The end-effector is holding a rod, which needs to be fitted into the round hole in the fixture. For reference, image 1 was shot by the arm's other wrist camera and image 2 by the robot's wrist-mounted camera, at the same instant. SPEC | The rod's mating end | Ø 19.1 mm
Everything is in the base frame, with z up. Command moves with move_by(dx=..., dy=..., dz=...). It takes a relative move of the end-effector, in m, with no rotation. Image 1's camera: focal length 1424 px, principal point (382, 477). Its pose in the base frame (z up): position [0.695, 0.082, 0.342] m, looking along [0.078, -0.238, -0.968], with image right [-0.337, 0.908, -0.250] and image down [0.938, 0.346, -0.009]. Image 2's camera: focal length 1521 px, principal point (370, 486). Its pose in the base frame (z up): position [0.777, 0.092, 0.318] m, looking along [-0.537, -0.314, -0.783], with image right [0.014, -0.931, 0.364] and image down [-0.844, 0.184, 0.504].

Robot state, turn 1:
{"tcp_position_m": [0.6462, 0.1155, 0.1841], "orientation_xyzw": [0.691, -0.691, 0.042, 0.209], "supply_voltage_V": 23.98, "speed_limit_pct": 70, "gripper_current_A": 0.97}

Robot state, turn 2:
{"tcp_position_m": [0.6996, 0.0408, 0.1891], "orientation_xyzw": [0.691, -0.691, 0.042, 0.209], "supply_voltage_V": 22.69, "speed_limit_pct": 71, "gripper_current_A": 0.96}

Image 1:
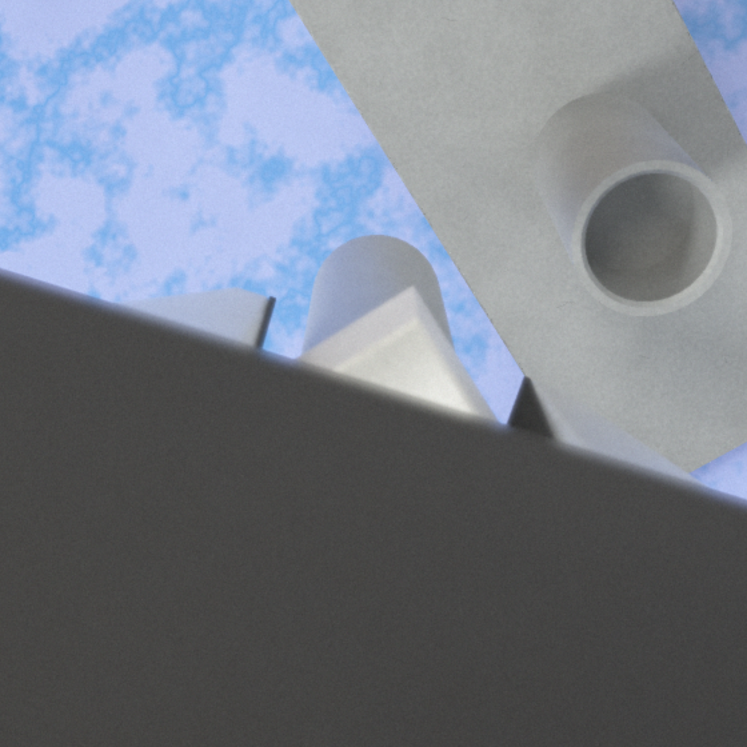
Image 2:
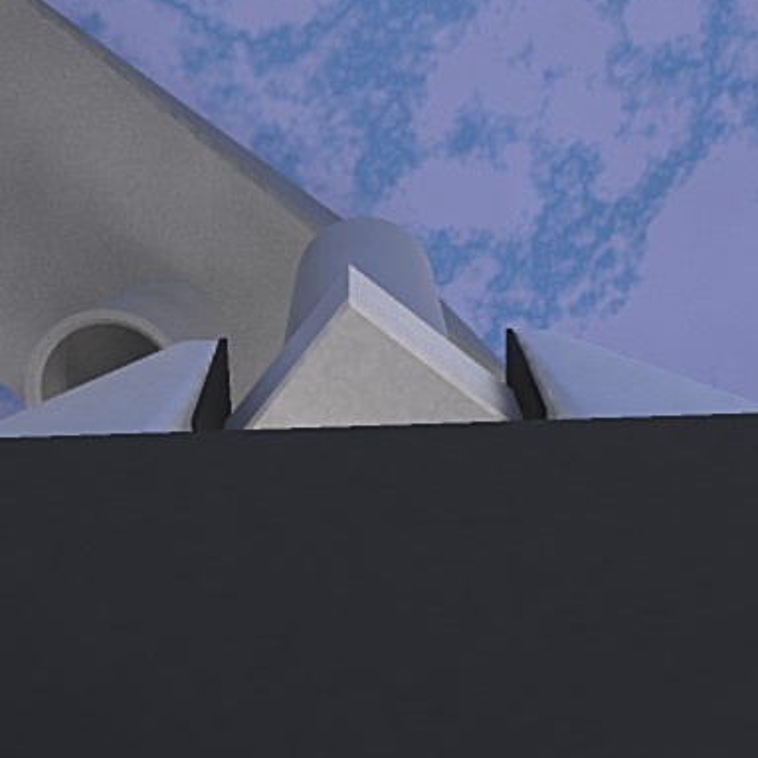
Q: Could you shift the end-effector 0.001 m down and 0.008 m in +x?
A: move_by(dx=0.0080, dy=0.0000, dz=-0.0010)

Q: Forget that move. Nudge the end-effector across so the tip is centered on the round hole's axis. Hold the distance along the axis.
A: move_by(dx=-0.0183, dy=0.0390, dz=-0.0105)

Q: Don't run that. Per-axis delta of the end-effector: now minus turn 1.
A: [0.0534, -0.0747, 0.0050]
